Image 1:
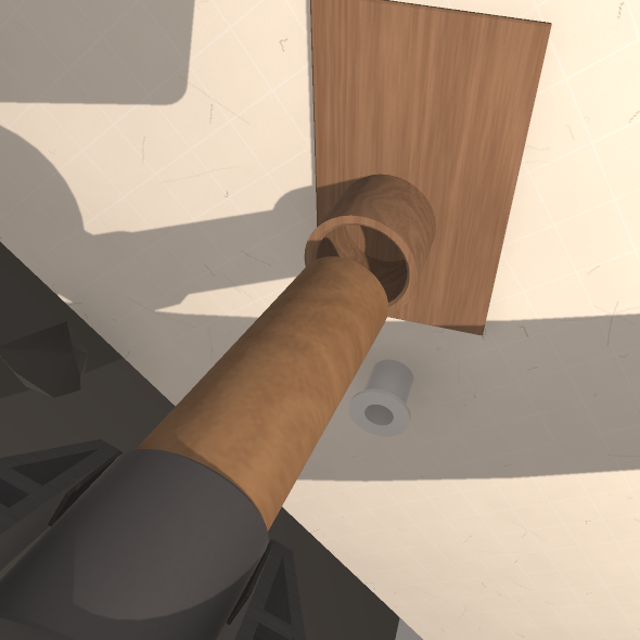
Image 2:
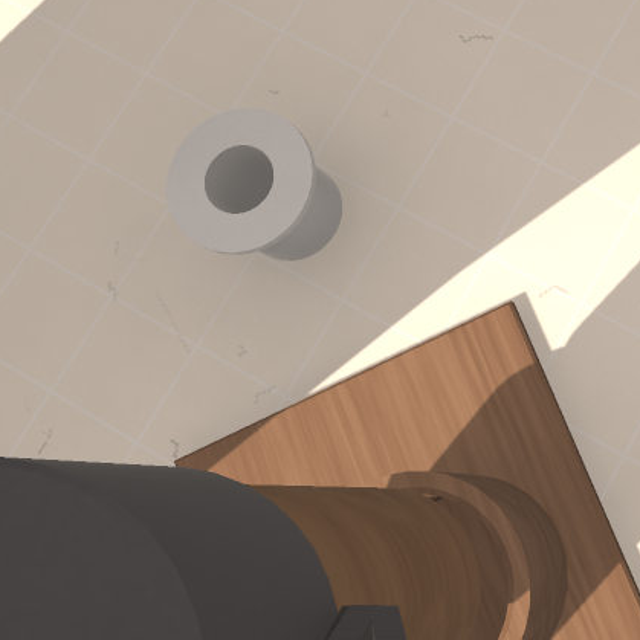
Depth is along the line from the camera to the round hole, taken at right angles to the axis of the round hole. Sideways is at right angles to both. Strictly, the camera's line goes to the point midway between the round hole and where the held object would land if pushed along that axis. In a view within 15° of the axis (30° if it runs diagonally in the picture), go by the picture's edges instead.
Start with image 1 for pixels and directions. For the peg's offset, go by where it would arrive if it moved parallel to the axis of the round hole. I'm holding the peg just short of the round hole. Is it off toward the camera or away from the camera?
It's off away from the camera.

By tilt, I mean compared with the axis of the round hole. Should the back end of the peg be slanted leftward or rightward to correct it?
It should be slanted rightward.

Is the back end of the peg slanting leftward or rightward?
It slants leftward.

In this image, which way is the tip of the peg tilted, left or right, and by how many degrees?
Right, 4 degrees
